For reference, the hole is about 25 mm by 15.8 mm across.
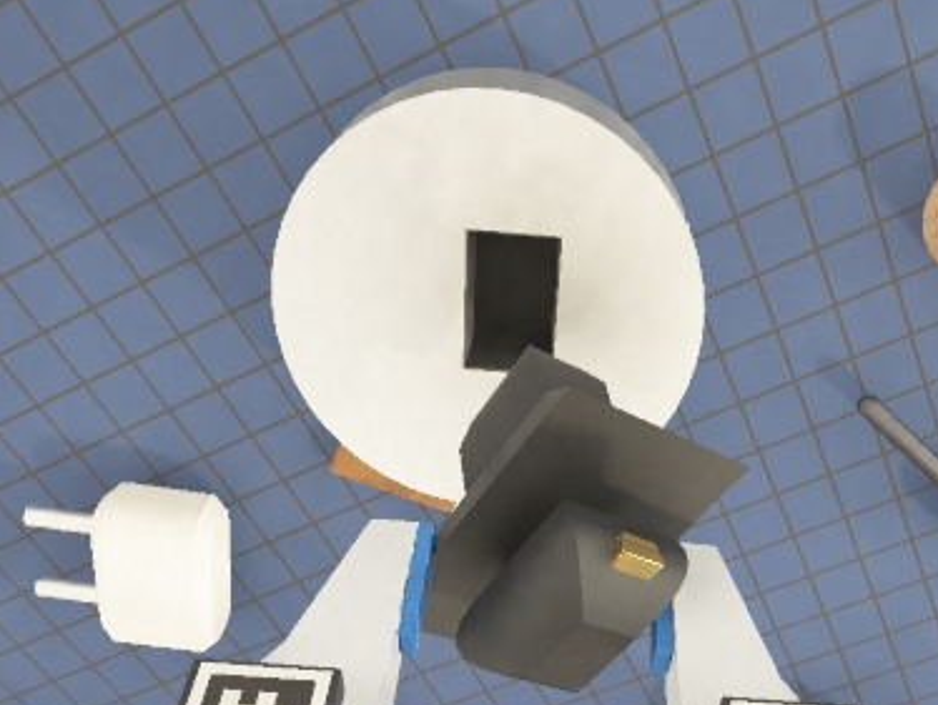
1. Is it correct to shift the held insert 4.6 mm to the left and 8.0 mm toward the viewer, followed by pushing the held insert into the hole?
No. Swing the held insert's rear end 12° to the left and 14° toward the viewer, pivoting on its tip. Turn it 29° anticlockwise, as seen from its rear end. Then make that move, and push it straight in.
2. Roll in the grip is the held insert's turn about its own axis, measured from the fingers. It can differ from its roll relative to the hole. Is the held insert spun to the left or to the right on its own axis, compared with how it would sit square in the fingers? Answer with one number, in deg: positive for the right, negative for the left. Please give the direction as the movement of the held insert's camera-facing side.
31
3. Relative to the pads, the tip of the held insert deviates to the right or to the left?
left
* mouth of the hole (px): [510, 305]
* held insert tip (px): [526, 396]
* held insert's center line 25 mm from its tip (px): [548, 502]
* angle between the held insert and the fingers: 12°
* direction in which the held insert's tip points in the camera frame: [-0.17, -0.76, 0.63]
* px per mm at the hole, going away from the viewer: 5.4
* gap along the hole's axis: 19.7 mm
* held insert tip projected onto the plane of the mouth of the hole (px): [531, 350]
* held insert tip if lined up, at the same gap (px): [504, 348]
